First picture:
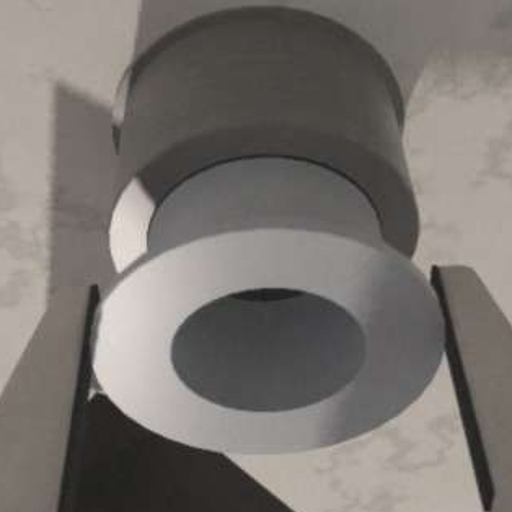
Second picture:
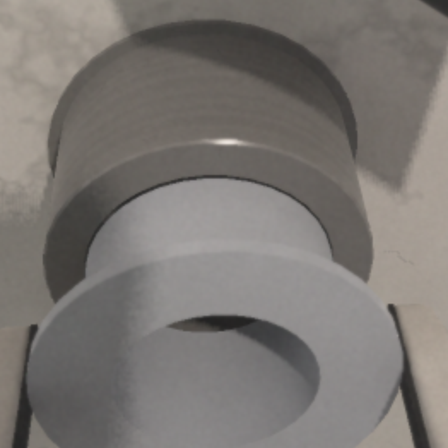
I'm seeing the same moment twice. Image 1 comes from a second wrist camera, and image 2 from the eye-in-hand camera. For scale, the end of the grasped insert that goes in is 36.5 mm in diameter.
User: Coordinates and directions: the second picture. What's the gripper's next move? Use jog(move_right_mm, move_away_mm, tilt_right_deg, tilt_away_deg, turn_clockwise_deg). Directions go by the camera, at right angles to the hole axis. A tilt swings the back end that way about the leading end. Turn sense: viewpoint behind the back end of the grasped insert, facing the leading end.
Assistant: jog(0.0, 0.0, -1, 0, 0)

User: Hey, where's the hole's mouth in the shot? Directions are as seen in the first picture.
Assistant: (264, 242)

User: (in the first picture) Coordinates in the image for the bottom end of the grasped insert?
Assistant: (264, 244)

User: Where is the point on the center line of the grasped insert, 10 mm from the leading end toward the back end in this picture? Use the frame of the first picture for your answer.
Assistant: (266, 297)

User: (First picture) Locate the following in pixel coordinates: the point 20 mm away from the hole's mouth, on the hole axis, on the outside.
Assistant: (270, 355)

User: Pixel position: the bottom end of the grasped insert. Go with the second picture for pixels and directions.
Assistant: (209, 270)

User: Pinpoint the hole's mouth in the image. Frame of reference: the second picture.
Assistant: (209, 269)

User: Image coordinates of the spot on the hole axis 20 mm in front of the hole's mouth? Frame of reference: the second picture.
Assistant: (215, 387)

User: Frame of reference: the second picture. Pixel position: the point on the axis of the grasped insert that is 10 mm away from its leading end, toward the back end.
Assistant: (212, 326)

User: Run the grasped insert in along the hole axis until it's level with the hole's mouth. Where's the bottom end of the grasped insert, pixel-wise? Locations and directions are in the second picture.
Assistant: (209, 269)

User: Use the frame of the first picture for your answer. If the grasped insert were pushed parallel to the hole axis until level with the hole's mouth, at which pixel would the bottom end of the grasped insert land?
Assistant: (264, 242)
